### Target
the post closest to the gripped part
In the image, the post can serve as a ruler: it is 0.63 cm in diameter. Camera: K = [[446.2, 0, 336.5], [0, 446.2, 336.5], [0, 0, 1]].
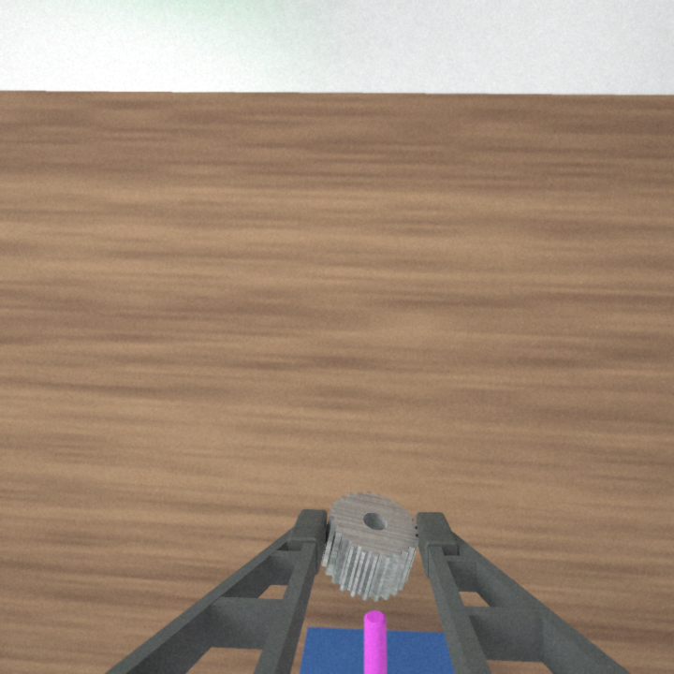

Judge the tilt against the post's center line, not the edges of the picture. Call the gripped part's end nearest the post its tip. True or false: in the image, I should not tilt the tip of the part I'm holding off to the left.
True
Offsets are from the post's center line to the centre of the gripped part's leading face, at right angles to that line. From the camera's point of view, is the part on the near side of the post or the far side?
The far side.
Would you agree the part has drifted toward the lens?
No
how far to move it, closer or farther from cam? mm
closer, 0.7 mm
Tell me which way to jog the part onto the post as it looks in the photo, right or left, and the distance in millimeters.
Right, 3.1 millimeters
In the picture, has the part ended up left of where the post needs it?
Yes
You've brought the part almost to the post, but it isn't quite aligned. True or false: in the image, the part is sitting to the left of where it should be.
True
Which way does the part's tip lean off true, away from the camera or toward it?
Away
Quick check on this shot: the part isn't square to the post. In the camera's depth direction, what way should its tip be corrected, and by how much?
Toward the camera, 11°
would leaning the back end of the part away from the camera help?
yes
